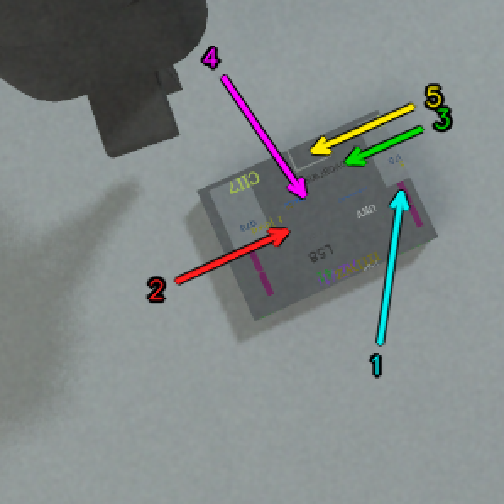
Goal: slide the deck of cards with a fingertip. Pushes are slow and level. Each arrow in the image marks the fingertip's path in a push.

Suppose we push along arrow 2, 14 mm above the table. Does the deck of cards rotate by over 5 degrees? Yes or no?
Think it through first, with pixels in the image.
The push goes from (177, 280) to (285, 231).
In the image, it goes mostly right.
The center of mass is at (316, 216).
The push's line passes through the center of mass.
Pushing right, through the center of mass, slides it with almost no turn.
Answer: No
